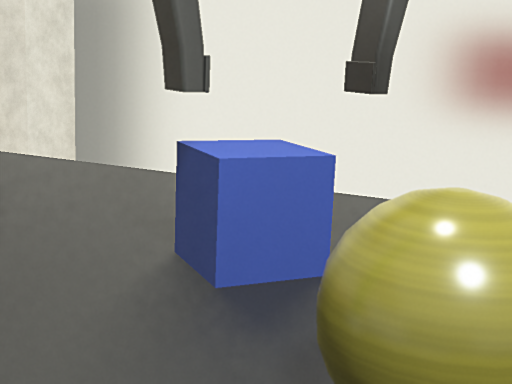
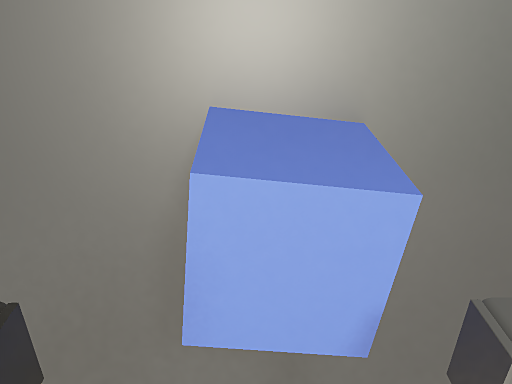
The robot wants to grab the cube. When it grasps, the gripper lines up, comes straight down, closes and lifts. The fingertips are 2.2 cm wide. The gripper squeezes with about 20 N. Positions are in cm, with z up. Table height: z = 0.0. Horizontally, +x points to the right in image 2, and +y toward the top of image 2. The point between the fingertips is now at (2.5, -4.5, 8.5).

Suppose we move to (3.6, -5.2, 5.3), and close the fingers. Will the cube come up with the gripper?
Yes

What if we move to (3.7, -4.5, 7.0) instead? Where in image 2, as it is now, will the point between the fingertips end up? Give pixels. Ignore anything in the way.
(294, 292)

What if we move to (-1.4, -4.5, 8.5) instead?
(58, 342)

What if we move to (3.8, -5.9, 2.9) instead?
(283, 243)

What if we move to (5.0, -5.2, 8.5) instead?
(358, 360)

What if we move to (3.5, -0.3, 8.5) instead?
(300, 155)
